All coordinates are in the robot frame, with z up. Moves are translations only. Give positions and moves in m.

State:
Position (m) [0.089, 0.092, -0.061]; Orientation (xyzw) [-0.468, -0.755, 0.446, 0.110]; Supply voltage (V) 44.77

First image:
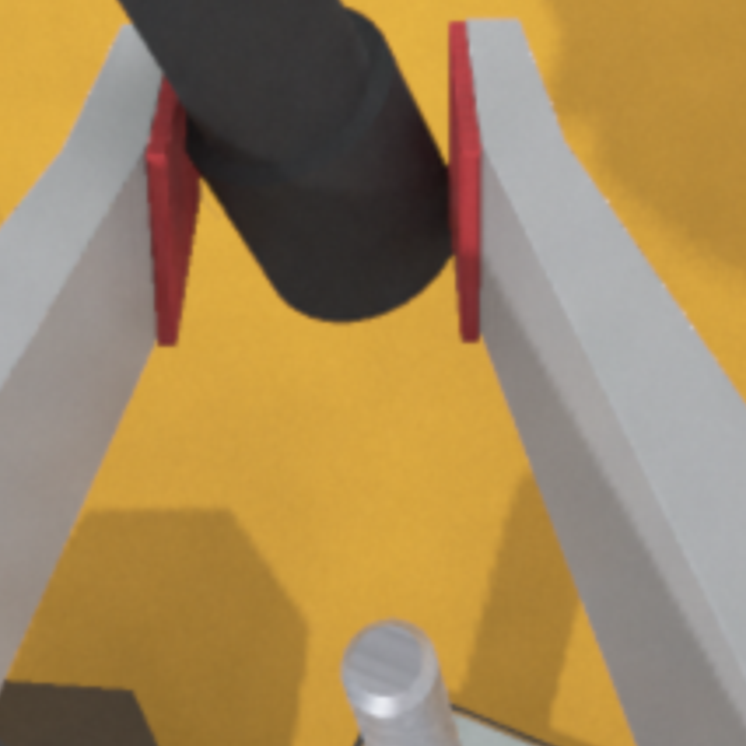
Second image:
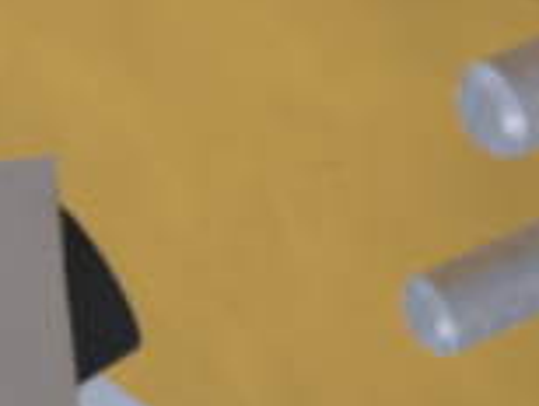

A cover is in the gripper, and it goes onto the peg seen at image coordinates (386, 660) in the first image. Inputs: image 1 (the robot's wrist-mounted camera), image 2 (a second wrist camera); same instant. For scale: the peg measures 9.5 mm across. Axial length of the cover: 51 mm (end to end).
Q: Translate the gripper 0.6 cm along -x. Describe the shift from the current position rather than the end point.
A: [-0.006, 0.000, 0.000]
